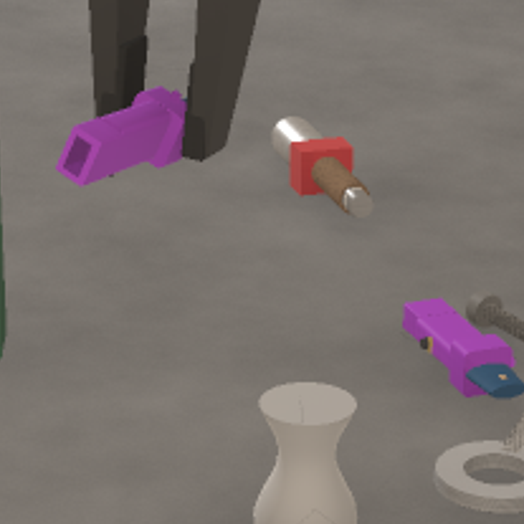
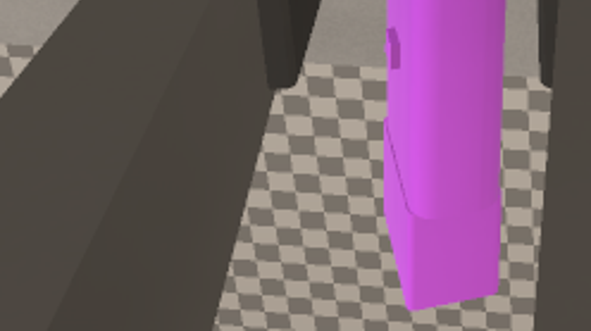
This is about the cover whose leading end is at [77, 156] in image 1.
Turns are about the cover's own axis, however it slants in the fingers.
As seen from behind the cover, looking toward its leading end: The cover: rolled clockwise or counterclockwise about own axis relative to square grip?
counterclockwise
